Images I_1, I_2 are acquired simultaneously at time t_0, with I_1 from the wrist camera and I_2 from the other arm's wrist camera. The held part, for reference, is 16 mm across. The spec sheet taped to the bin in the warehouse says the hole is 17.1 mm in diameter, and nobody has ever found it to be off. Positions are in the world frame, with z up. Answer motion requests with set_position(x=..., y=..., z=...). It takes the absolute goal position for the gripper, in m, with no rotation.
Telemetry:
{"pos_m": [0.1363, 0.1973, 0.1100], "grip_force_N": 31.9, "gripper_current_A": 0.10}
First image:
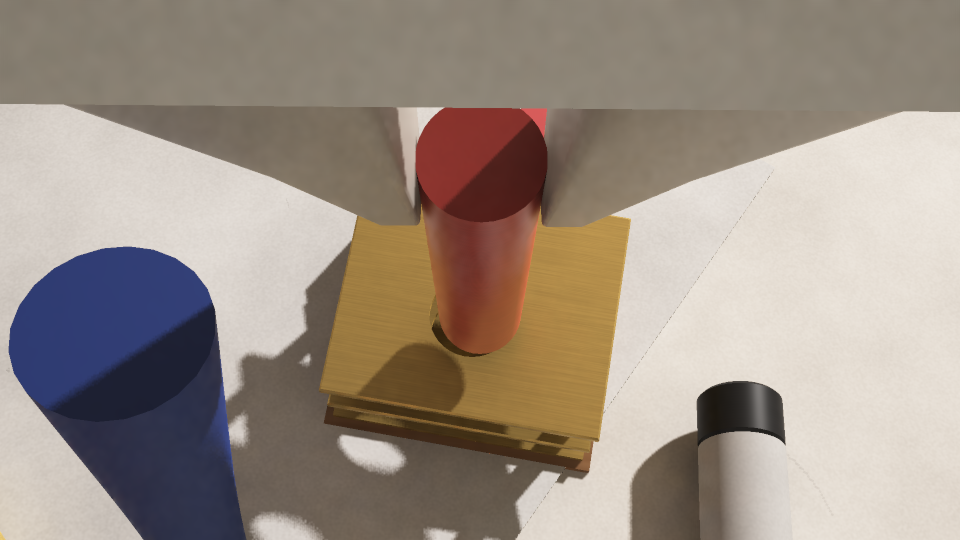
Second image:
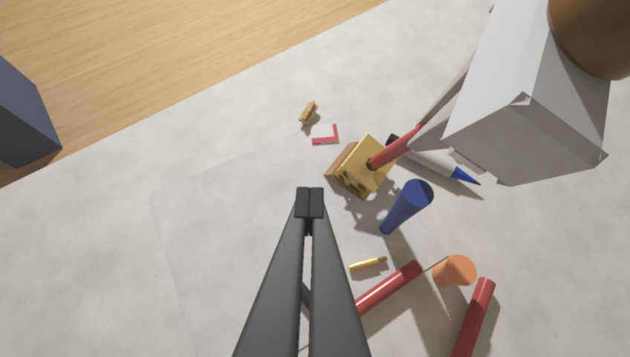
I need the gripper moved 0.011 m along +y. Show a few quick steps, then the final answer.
Now at [0.1363, 0.1973, 0.1100]
Move by [0.0000, 0.0110, 0.0000]
x: 0.1363 + 0.0000 = 0.1363
y: 0.1973 + 0.0110 = 0.2083
z: 0.1100 + 0.0000 = 0.1100
So: set_position(x=0.1363, y=0.2083, z=0.1100)
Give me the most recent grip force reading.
31.9 N
